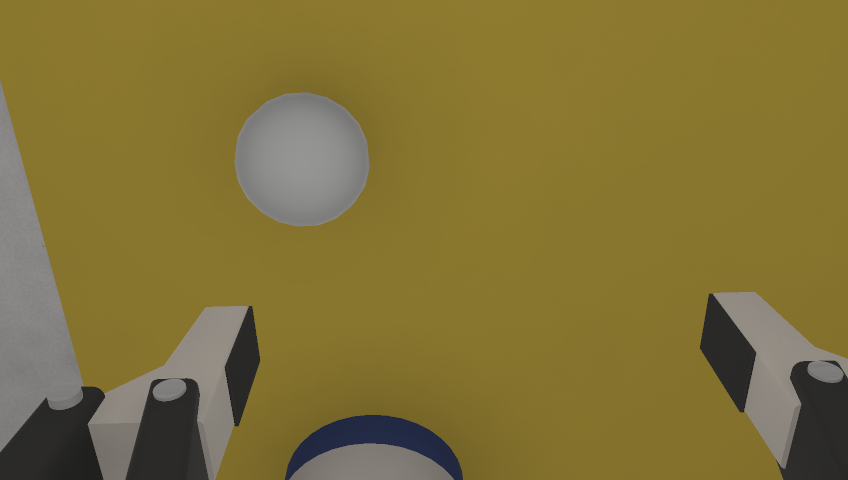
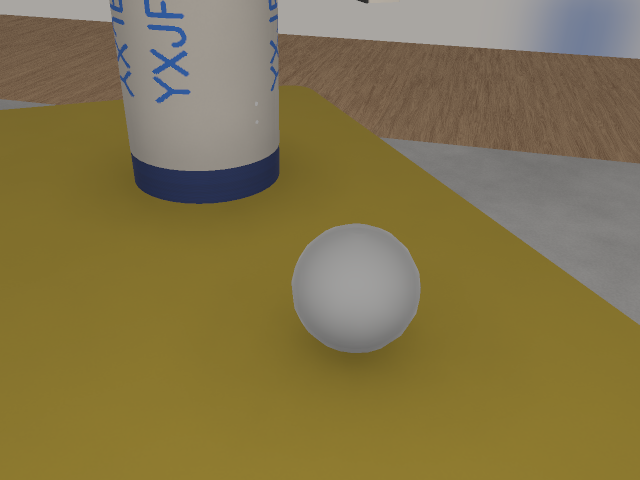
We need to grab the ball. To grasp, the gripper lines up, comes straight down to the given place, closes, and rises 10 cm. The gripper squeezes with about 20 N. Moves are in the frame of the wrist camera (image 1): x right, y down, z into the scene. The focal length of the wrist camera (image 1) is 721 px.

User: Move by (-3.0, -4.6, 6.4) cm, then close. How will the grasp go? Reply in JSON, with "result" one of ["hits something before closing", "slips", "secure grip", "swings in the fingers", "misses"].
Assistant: {"result": "secure grip"}

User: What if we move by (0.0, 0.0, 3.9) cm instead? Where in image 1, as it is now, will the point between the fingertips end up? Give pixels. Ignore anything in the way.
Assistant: (467, 307)

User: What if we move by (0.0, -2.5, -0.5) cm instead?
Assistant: (482, 188)

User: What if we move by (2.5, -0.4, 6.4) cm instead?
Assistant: (554, 283)

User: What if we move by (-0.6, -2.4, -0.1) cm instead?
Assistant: (447, 193)

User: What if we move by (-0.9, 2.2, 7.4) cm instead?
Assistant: (428, 373)

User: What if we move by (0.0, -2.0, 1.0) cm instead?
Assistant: (476, 217)
